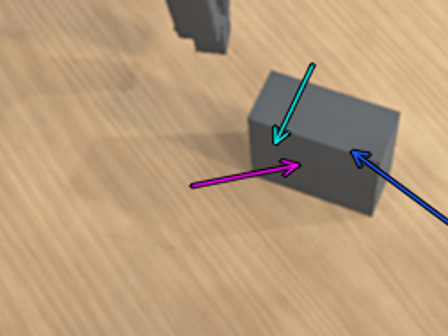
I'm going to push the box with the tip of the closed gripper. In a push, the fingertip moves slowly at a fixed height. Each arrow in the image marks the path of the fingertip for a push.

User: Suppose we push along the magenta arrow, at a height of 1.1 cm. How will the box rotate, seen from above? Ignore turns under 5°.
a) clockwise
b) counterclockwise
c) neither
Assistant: a
